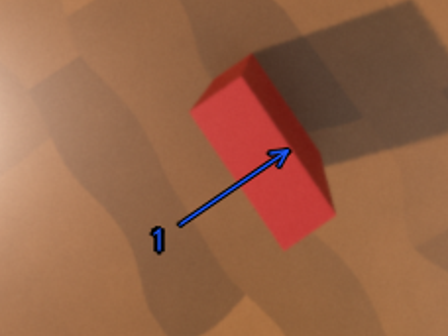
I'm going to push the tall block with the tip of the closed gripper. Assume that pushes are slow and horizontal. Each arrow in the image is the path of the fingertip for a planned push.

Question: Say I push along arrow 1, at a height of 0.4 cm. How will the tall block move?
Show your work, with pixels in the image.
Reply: The push goes from (180, 224) to (287, 150).
In the image, it goes mostly right.
The center of mass is at (265, 135). Projected to the push's height, it's at (267, 117).
The push's line passes below the center of mass.
Pushing right, below the center of mass, turns it counterclockwise.
Answer: It slides, and turns counterclockwise by about 30° (seen from above).
